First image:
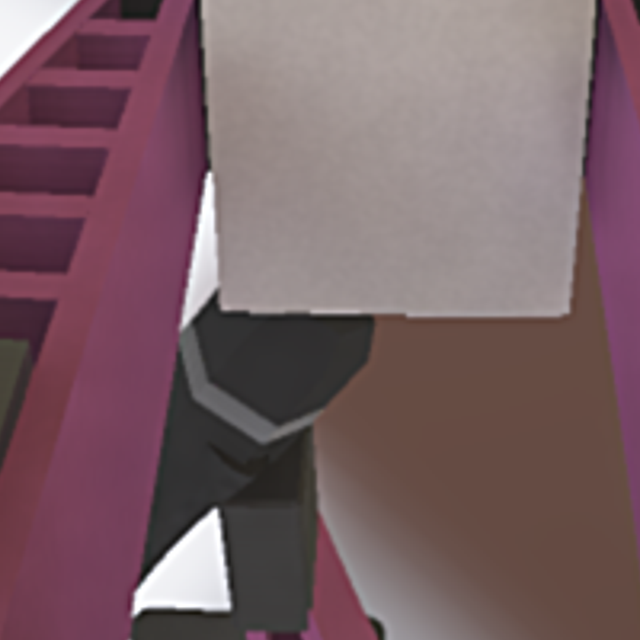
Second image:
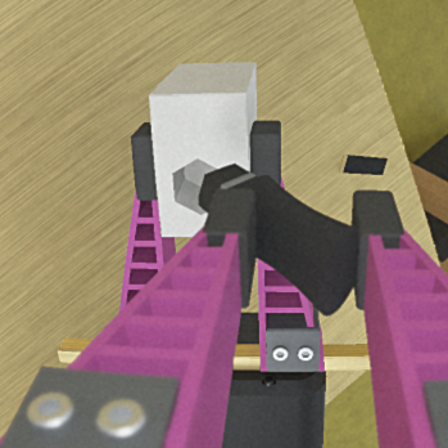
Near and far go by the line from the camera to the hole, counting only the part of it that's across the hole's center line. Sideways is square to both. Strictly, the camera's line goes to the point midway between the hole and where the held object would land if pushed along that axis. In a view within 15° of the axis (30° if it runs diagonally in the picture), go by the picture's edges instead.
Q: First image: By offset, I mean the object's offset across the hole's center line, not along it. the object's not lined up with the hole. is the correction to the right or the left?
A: to the right
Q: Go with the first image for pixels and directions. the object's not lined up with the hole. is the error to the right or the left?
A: to the left
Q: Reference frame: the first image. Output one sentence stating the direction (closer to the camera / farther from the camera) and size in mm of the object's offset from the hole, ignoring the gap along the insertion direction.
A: The object is 5.7 mm farther from the camera.
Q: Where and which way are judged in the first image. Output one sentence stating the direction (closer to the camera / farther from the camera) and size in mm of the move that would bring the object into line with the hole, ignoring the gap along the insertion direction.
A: Move it 5.7 mm closer to the camera.
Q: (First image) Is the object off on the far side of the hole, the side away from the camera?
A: Yes
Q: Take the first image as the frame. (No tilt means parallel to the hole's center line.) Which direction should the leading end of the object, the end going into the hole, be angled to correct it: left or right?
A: left
